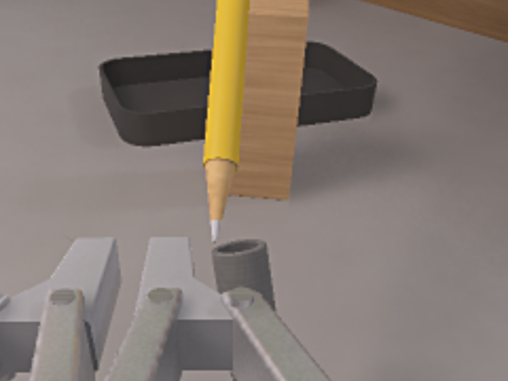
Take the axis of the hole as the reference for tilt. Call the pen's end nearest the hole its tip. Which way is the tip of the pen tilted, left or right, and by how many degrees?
Left, 13 degrees
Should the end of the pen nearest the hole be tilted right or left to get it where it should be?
right
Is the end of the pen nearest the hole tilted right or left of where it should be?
left
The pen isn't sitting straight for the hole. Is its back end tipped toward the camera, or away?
Away
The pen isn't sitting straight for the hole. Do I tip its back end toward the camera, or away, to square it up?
Toward
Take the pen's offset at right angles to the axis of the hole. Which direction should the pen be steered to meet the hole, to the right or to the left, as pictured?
It should be steered to the right.
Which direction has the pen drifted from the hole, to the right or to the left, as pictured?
It has drifted to the left.
